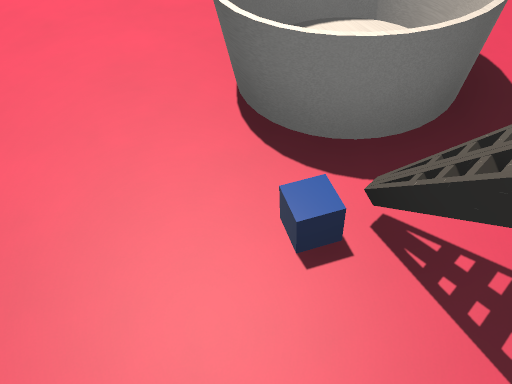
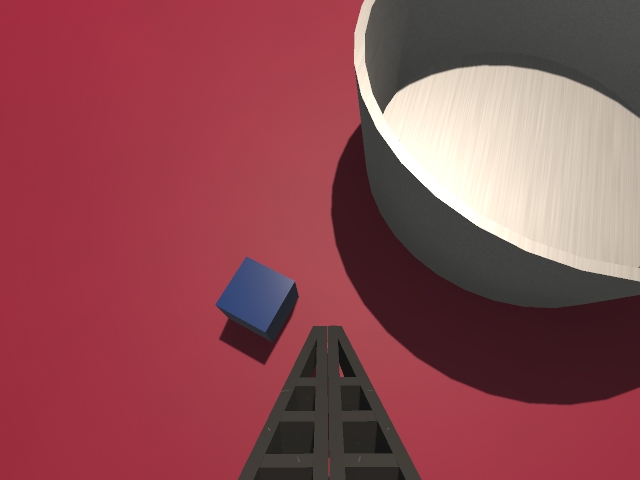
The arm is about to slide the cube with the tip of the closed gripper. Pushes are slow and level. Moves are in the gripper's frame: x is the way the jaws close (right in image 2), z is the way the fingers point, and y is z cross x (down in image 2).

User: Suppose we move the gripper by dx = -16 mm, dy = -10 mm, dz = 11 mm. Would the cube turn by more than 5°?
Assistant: Yes.

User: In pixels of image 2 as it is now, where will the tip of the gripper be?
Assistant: [284, 293]

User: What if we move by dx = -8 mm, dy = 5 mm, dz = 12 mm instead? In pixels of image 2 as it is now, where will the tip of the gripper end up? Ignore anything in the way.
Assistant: [307, 326]

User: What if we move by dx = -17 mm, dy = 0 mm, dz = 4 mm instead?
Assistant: [279, 328]
